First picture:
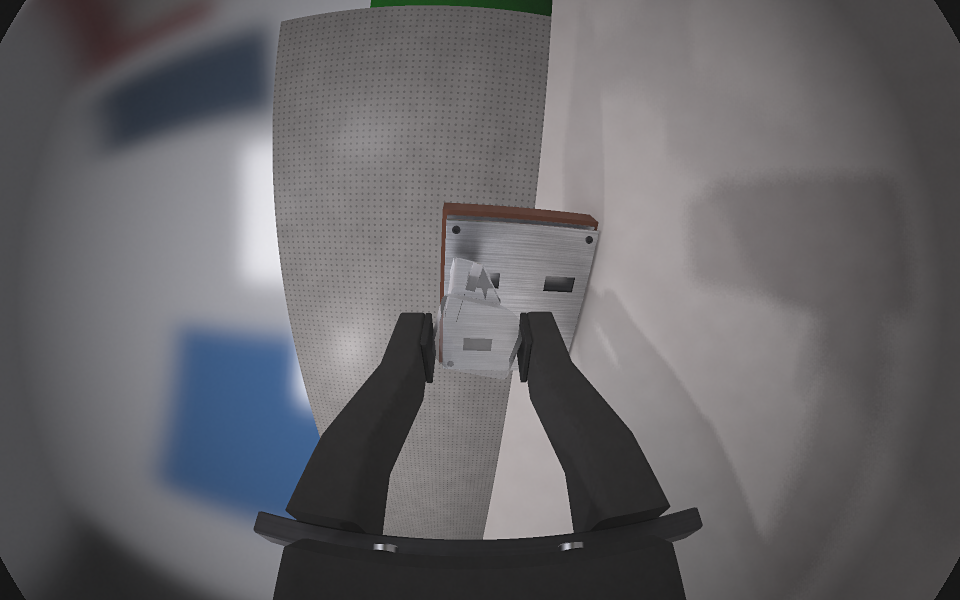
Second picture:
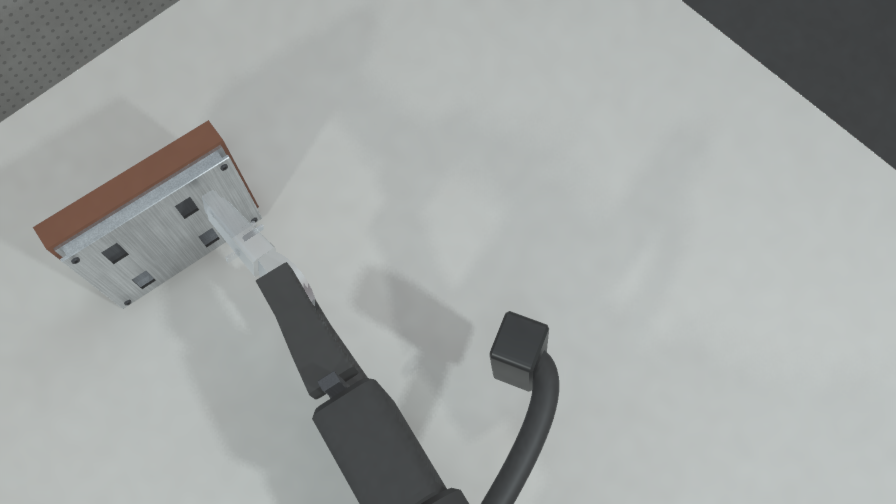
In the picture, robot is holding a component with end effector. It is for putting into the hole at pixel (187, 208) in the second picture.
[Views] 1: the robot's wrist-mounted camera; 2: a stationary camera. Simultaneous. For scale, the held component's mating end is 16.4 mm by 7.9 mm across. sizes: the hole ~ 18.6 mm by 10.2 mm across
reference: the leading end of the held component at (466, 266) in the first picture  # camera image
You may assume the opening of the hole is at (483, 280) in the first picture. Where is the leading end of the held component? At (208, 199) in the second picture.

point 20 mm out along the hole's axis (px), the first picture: (485, 297)
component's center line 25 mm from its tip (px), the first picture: (469, 283)
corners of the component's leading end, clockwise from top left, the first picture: (455, 257), (480, 263), (477, 275), (452, 269)
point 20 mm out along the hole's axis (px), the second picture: (204, 233)
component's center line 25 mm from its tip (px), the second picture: (235, 229)
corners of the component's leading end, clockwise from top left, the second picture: (201, 196), (212, 189), (214, 202), (204, 209)
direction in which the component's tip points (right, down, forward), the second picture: [-0.68, -0.69, 0.24]
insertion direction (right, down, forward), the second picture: [-0.60, -0.74, 0.29]
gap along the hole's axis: 8.7 mm
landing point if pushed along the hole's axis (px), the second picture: (200, 188)
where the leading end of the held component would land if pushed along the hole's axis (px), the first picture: (466, 259)

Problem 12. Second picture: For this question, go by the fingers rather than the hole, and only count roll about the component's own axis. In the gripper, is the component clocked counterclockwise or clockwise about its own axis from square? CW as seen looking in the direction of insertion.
clockwise

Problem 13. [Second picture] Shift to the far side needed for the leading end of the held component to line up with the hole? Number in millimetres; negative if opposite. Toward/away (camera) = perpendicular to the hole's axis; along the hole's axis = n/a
10.6

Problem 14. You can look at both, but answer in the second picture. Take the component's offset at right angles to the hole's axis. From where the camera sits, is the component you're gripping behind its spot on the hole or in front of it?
In front

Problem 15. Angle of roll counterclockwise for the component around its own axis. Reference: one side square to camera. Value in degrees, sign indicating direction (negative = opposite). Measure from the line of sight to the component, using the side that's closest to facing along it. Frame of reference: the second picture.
-17

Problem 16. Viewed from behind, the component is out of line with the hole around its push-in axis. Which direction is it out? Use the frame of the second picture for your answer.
Clockwise

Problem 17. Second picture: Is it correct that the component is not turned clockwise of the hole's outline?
No

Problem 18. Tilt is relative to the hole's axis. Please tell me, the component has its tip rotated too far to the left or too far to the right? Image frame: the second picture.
Too far to the left.

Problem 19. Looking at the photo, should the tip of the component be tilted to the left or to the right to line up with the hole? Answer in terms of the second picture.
To the right.

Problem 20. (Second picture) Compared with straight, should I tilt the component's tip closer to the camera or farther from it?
Farther from the camera.

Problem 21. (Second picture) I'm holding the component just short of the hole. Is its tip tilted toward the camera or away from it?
Toward the camera.

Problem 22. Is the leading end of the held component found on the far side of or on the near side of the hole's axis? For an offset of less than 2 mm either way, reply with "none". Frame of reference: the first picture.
near side

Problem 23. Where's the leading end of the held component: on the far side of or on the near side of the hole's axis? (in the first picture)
near side
